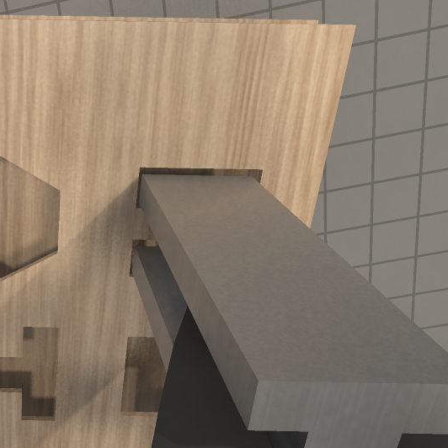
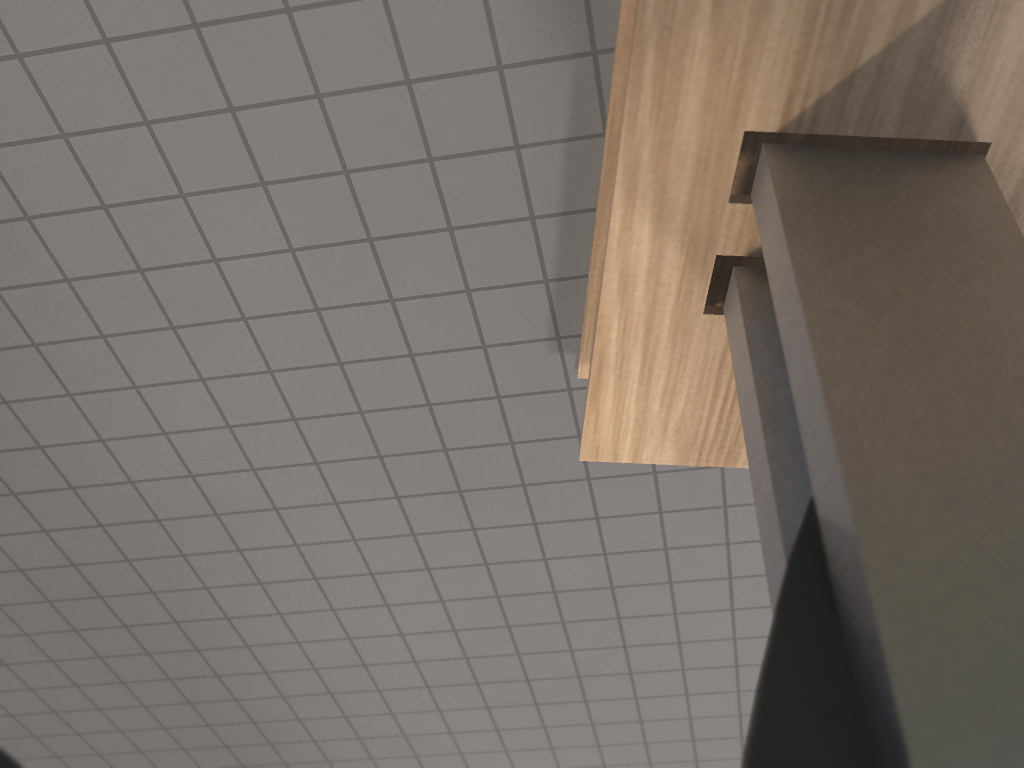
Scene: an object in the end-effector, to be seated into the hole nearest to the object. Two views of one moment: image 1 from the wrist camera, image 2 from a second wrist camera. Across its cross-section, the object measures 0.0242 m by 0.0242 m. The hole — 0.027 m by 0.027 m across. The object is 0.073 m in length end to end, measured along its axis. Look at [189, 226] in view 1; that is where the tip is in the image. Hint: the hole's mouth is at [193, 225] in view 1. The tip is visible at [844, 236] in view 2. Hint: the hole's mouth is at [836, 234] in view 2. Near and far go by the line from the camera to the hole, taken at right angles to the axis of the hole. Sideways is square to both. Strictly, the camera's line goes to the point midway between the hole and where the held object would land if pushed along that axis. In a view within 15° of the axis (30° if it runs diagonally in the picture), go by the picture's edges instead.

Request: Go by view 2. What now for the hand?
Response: It's lined up and straight, so push it straight in.
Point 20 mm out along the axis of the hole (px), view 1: [218, 263]
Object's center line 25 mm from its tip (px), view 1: [222, 276]
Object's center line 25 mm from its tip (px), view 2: [890, 390]
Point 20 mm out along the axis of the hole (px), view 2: [871, 354]
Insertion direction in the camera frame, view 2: [0.03, -0.72, 0.69]
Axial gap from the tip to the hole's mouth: 0.03 cm
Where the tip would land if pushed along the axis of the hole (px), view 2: [843, 234]
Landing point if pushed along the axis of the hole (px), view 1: [189, 225]
